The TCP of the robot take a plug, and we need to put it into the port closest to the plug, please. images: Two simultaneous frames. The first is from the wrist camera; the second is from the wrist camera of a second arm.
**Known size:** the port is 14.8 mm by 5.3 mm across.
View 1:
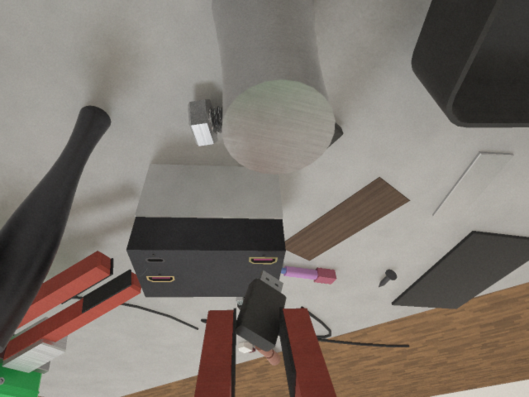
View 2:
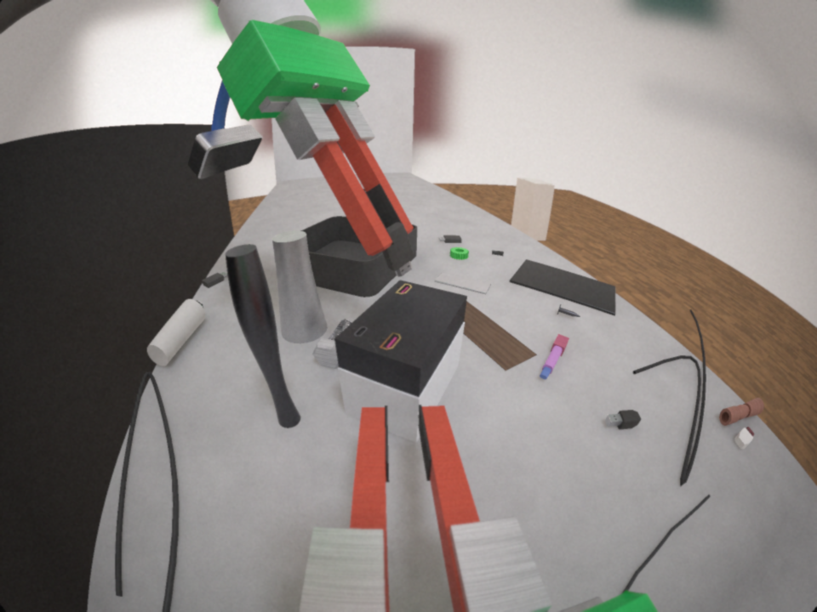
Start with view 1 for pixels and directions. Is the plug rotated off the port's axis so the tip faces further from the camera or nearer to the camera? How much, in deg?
13 degrees further
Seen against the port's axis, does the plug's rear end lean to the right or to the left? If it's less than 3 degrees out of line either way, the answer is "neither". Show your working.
Tip at (271, 278)
30 mm back along its center line: (258, 323)
If it were straight, that would be at (275, 331)
The difference has a component of 15.8 px to the left
At about 1.99 px/mm, that's 15.8 / 1.99 = 7.9 mm
Its rear end leans asin(7.9 / 30) = 15° that way, so its tip points to the right
So: Left
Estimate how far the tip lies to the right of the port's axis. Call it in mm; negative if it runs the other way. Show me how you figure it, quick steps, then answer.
Tip at (271, 278), port at (263, 260)
Gap along the axis ≈ 12.6 mm
Pushed straight in, it lands at (270, 259)
Its miss has a component of 7.2 px to the right
Scale that way ≈ 1.67 px/mm
Offset = 7.2 / 1.67 = 4.3 mm
So: 4.3
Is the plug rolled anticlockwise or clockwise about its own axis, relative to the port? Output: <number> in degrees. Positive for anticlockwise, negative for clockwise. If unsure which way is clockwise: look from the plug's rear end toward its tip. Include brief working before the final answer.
Across its tip, its midline runs from (261, 271) to (281, 284)
Matched to the port, that would run from (259, 275) to (283, 281)
So it's rolled about 27° clockwise
So: -27
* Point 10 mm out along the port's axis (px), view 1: (263, 275)
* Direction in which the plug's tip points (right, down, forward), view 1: [0.23, -0.55, 0.80]
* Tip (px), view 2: (405, 271)
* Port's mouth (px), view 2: (404, 289)
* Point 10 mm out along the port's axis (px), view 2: (404, 277)
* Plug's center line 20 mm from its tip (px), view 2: (397, 250)
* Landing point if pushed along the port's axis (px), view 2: (405, 286)
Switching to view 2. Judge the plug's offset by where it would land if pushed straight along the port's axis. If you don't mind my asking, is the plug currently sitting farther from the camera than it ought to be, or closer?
farther
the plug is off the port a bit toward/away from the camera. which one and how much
away, 4.4 mm
